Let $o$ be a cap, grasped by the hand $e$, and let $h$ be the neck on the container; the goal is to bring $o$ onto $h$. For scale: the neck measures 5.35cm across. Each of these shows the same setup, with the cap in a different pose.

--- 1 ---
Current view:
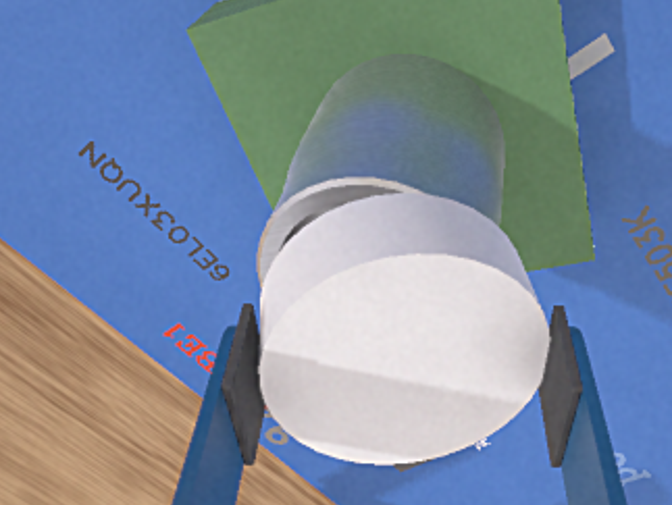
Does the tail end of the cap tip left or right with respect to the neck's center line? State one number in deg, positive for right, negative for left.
15.4

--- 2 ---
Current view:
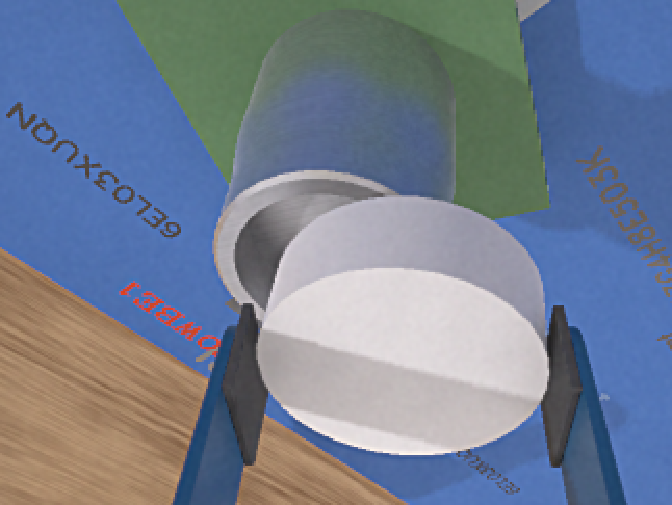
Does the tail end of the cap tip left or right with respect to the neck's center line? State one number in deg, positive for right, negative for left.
-2.1

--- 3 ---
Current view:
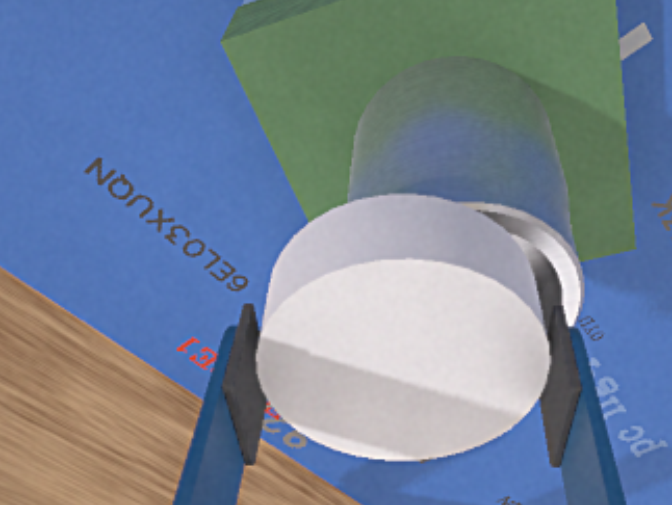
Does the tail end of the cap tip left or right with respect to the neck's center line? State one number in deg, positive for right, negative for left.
1.1

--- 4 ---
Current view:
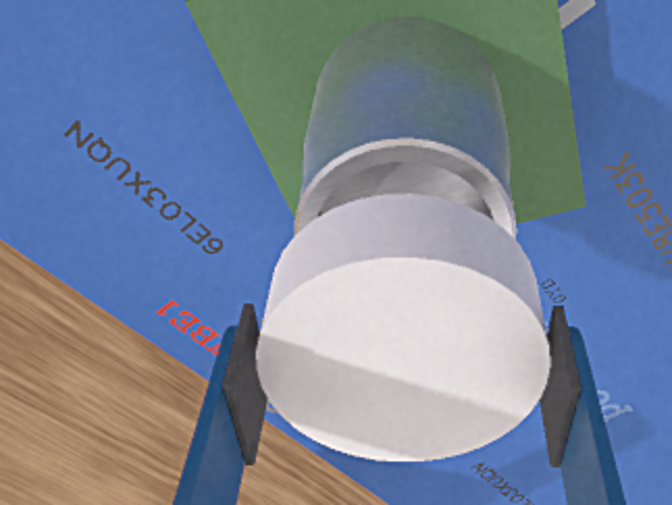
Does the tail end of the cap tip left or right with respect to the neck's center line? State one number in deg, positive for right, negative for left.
0.0

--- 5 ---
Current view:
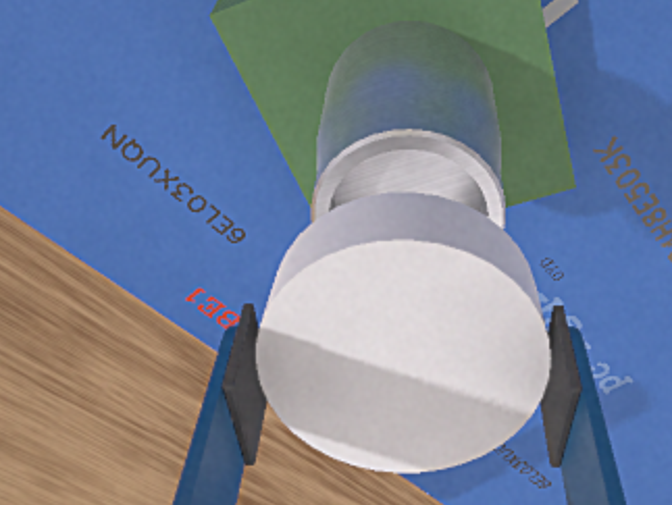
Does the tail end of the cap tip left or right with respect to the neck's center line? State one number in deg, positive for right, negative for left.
-0.7

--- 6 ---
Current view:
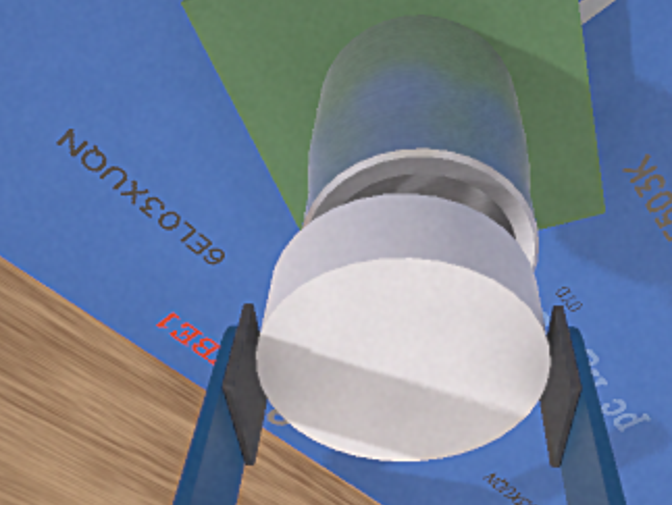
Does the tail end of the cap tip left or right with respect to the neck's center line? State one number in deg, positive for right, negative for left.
0.0

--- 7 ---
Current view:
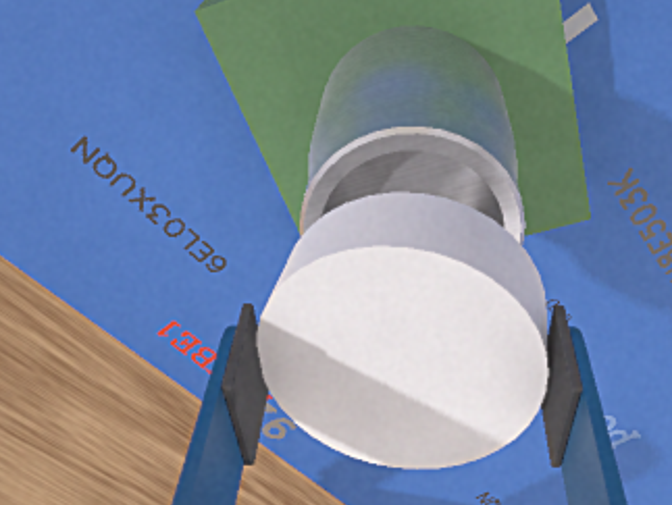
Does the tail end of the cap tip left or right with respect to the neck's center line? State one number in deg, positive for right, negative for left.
-7.3

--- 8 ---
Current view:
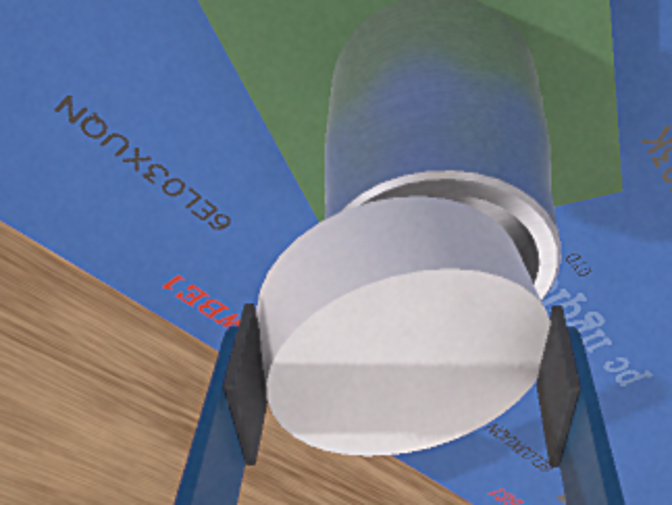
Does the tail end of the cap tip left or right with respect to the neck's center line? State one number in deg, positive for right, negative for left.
13.0
